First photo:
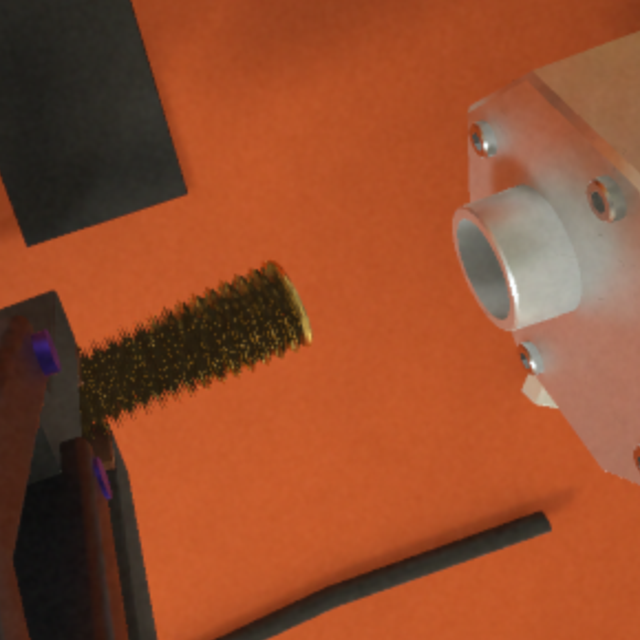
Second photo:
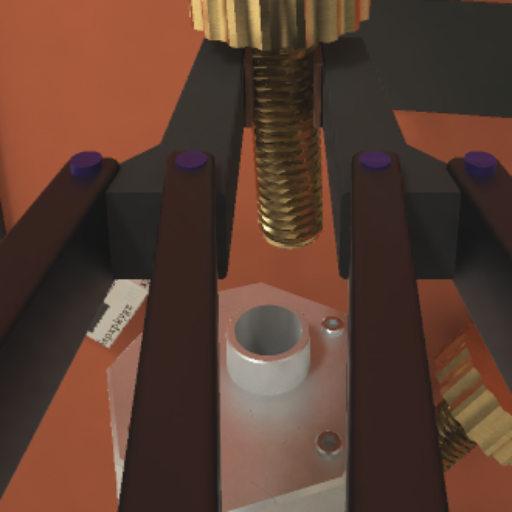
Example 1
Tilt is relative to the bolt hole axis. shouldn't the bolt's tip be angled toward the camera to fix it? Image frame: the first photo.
yes

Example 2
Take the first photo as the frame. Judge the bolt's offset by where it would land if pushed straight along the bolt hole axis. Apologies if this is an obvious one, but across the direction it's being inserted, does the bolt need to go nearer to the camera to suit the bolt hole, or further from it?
further

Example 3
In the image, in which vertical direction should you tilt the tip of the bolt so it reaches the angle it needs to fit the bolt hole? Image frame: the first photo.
Down

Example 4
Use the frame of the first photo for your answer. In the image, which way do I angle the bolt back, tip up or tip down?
Tip down

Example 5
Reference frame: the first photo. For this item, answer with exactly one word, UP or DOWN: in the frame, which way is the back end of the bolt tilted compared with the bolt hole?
DOWN

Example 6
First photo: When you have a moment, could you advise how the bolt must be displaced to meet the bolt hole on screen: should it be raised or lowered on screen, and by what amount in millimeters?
Lowered, 5 mm

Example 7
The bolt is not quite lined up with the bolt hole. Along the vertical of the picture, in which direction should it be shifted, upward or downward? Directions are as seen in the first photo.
Downward
